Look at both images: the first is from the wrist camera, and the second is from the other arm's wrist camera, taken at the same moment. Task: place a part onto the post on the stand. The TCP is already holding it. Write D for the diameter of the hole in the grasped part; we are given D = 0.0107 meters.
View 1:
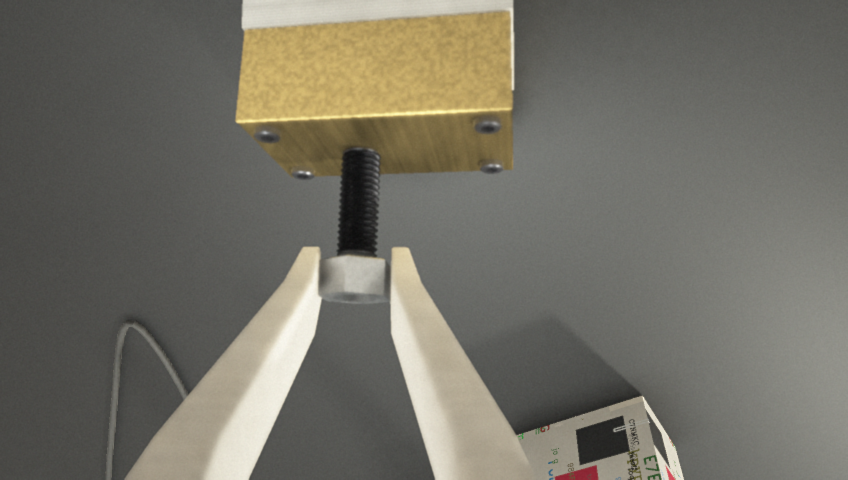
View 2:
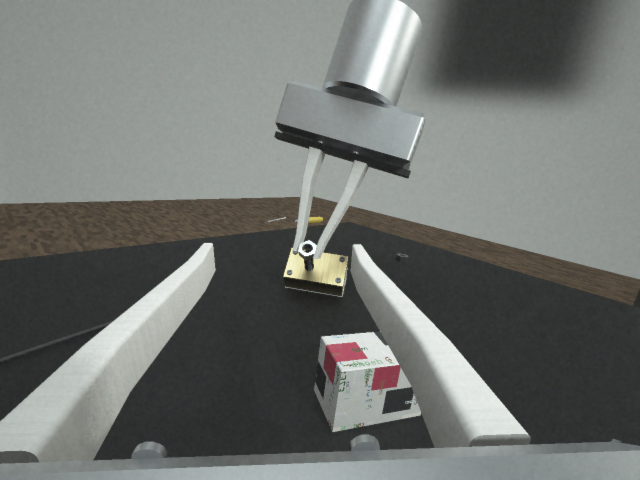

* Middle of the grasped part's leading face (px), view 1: (356, 263)
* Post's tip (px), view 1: (356, 257)
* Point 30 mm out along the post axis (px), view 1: (350, 384)
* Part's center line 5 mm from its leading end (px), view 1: (355, 283)
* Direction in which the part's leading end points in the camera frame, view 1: [0.03, -0.97, 0.25]
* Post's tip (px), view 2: (308, 253)
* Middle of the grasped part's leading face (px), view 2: (308, 252)
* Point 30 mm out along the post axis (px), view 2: (306, 236)
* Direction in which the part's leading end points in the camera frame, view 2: [0.02, 0.57, 0.82]
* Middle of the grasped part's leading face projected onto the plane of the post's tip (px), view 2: (308, 253)
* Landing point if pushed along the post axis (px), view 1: (356, 257)

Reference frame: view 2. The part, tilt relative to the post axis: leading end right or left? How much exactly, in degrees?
0°
